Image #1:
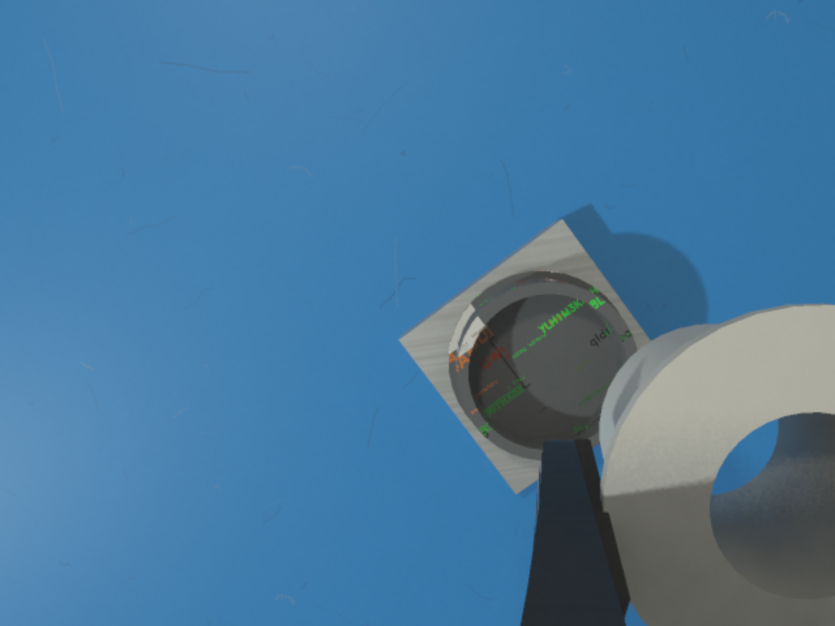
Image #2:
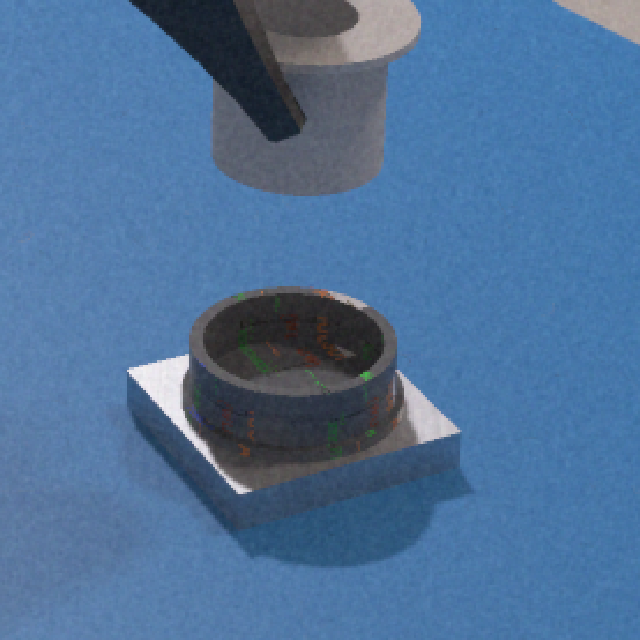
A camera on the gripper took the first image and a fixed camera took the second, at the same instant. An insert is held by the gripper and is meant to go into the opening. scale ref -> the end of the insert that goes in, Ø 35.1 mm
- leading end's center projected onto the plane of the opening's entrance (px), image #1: [618, 362]
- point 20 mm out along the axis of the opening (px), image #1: [561, 392]
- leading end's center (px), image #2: [297, 155]
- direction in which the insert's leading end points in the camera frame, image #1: [0.07, -0.11, 0.99]

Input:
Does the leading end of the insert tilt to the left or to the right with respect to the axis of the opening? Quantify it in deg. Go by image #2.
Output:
1.1° left

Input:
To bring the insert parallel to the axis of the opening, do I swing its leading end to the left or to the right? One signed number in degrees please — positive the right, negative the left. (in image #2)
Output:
1.1
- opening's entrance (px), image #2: [294, 339]
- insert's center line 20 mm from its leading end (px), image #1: [762, 471]
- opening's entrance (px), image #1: [547, 373]

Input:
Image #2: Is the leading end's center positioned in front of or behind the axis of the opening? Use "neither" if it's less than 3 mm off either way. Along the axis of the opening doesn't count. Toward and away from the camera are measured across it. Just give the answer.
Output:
in front

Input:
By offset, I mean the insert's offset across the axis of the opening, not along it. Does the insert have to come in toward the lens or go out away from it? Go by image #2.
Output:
out
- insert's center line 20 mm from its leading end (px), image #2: [300, 68]
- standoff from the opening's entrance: 56 mm
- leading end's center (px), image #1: [707, 429]
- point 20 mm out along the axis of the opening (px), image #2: [295, 262]
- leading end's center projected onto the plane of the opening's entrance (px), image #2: [294, 383]
